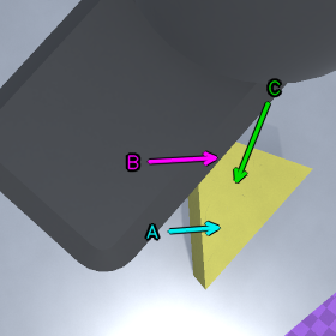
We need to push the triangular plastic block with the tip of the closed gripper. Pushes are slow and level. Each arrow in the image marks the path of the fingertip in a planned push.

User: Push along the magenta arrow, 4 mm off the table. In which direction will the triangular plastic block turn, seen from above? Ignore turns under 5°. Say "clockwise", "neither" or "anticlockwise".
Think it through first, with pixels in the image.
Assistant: The push goes from (149, 161) to (214, 157).
In the image, it goes mostly right.
The center of mass is at (228, 194). Projected to the push's height, it's at (222, 193).
The push's line passes above the center of mass.
Pushing right, above the center of mass, turns it clockwise.
Answer: clockwise
